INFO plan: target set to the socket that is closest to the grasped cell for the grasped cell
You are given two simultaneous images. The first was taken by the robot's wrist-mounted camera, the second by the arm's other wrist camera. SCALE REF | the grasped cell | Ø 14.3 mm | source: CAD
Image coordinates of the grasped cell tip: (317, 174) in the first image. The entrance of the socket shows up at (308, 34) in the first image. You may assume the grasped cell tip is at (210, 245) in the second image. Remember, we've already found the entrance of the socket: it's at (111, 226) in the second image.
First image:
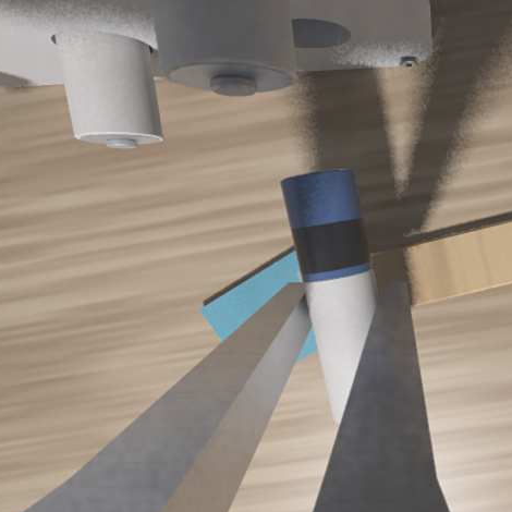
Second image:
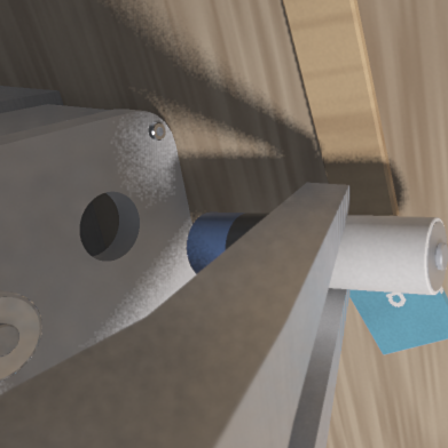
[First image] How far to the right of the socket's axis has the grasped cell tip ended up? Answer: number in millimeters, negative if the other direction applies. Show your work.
Tip at (317, 174), socket at (308, 34)
Gap along the axis ≈ 24.9 mm
Pushed straight in, it lands at (303, 35)
Its miss has a component of 5.2 px to the left
Scale that way ≈ 5.62 px/mm
Offset = 5.2 / 5.62 = 0.9 mm
Final answer: -0.9

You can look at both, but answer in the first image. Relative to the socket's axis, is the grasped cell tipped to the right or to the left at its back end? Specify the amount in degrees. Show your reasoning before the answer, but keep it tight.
Tip at (317, 174)
30 mm back along its center line: (348, 322)
If it were straight, that would be at (332, 324)
The difference has a component of 16.3 px to the right
At about 4.94 px/mm, that's 16.3 / 4.94 = 3.3 mm
Its back end leans asin(3.3 / 30) = 6° that way, so its tip points to the left
Final answer: 6 degrees right
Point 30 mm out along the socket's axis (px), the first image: (324, 201)
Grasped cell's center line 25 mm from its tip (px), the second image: (316, 250)
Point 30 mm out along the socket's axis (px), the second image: (229, 245)
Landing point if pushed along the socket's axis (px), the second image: (113, 230)
